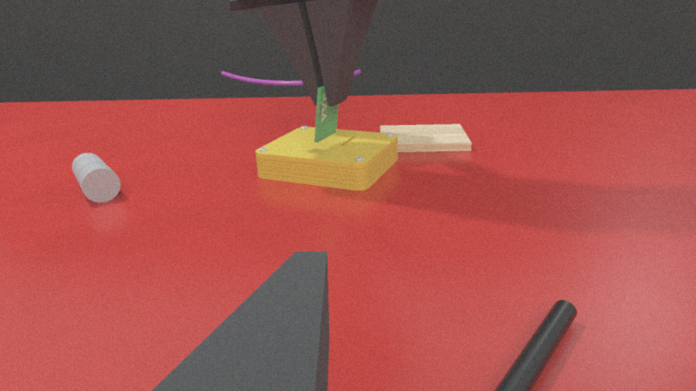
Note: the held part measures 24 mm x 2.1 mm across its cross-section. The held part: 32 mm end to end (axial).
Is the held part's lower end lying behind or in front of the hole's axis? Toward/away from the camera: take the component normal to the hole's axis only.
In front
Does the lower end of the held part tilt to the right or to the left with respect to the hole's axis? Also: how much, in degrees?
Left, 7.1 degrees
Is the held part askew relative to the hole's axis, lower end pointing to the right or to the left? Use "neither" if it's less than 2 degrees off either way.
Left
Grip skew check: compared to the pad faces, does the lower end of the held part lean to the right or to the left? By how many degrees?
Left, 12.3 degrees
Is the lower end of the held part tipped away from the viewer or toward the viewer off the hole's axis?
Away
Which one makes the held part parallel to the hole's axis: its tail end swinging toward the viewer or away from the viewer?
Away
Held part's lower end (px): (325, 137)
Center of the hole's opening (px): (348, 140)
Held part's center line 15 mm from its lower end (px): (327, 113)
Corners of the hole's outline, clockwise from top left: (339, 145), (353, 135), (357, 135), (342, 145)
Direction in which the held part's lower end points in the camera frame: [-0.09, 0.90, 0.43]
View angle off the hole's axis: 73.8 degrees
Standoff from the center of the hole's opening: 12 mm
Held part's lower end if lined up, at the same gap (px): (347, 122)
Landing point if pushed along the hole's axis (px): (326, 156)
